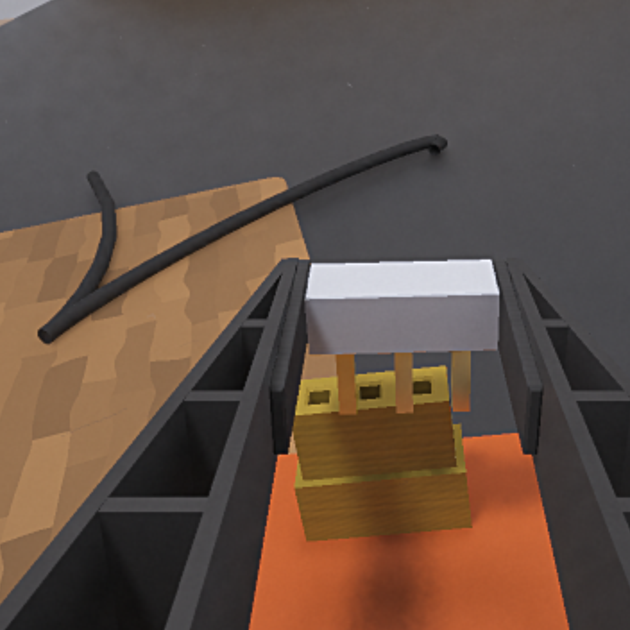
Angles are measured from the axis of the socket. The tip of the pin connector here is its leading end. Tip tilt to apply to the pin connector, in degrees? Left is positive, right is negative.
-5.4°

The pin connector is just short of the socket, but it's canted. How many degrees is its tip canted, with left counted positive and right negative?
+5.4°

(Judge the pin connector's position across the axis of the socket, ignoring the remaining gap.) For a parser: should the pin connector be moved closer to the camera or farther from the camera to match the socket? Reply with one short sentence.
It should be moved farther from the camera.

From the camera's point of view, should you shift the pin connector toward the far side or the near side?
The far side

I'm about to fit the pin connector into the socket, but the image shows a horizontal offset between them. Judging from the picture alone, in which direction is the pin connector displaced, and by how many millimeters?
Right, 7 mm.

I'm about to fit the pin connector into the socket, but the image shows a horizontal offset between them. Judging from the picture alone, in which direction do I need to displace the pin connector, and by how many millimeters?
Left, 7 mm.

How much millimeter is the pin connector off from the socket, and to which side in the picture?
7 mm to the right
